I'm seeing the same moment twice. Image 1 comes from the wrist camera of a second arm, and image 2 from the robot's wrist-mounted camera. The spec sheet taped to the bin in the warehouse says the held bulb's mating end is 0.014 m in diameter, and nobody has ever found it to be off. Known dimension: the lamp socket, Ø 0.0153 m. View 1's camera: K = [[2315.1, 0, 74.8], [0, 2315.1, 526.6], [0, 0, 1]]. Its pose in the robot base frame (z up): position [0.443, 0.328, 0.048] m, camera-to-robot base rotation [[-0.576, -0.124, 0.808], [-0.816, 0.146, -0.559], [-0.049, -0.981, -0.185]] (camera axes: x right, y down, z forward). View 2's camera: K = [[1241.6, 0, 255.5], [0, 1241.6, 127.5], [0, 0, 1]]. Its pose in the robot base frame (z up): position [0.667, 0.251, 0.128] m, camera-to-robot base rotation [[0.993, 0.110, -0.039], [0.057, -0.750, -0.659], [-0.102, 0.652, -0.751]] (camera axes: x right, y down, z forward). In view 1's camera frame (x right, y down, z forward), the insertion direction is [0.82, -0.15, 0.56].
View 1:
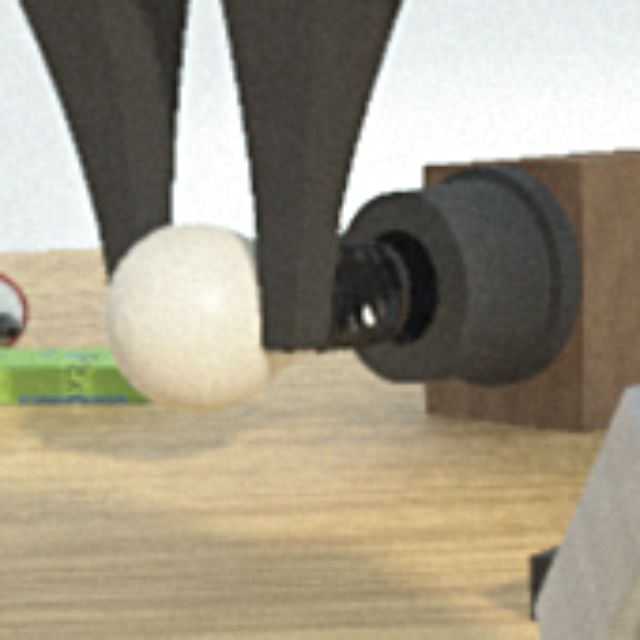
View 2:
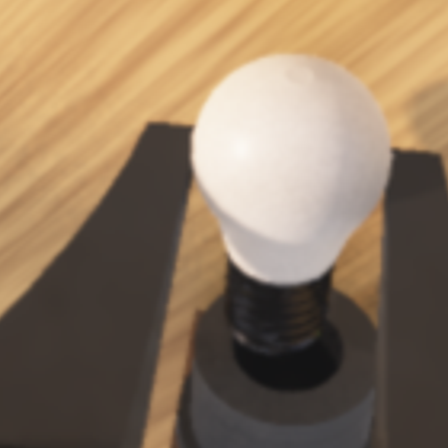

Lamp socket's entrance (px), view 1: x=398, y=287
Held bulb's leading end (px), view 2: x=274, y=316
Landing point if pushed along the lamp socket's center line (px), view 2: x=271, y=344
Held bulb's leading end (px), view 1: x=375, y=291
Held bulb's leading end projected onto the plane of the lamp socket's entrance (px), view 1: x=409, y=287
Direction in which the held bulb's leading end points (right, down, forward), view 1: [0.82, -0.16, 0.56]
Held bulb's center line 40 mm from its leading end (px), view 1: x=126, y=327
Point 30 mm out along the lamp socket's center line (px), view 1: x=219, y=308
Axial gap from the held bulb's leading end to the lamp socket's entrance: 0.006 m

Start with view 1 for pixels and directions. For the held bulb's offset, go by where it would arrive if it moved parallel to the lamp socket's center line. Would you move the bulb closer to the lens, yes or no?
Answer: No
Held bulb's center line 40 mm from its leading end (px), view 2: x=299, y=79
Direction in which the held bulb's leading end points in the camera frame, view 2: [-0.06, 0.76, 0.65]
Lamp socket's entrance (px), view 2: x=288, y=346
